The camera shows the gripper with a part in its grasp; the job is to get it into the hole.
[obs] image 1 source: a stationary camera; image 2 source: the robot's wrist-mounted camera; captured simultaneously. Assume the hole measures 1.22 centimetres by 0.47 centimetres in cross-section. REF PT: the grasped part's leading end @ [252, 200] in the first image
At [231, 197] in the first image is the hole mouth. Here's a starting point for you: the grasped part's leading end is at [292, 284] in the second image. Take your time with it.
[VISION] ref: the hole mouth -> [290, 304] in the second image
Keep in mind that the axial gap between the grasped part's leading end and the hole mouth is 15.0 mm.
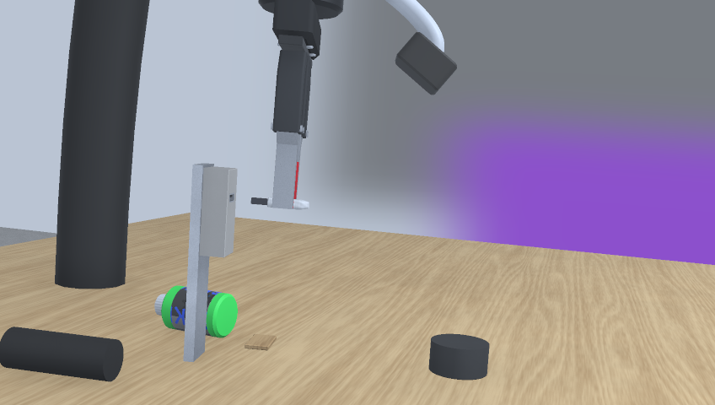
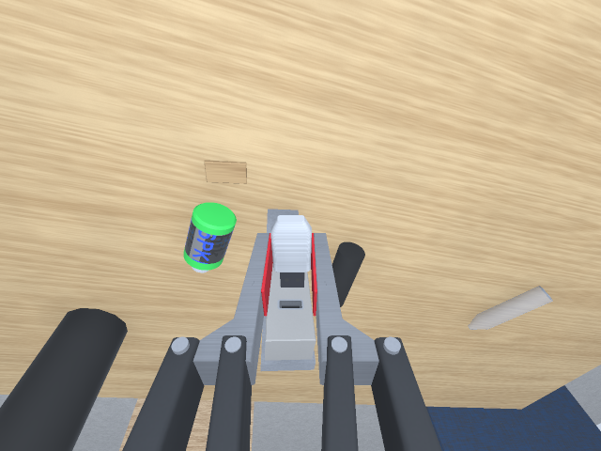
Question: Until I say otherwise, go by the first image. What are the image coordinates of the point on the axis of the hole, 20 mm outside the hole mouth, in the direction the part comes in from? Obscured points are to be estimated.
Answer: [259, 199]

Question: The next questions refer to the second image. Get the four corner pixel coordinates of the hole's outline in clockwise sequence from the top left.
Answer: [279, 300], [301, 300], [302, 308], [279, 308]

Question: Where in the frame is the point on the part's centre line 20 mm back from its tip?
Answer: [291, 255]

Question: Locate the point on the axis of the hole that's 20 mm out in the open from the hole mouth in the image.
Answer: [293, 279]

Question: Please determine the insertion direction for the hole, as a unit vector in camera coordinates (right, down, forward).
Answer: [-0.09, 0.80, 0.60]

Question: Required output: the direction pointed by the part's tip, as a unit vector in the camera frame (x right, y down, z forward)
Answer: [0.00, 0.81, 0.59]

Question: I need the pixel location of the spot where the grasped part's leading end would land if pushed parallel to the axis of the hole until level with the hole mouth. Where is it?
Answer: [290, 302]

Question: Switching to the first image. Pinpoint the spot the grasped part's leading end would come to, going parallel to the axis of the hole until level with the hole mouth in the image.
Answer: [231, 199]

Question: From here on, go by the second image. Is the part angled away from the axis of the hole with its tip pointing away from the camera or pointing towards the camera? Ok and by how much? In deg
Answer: 0 degrees

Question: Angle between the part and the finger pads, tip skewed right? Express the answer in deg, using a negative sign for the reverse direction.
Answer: 0

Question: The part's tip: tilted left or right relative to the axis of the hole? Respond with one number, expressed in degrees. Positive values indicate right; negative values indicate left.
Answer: 5

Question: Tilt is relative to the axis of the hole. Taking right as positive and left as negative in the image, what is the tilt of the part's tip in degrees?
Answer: 5°
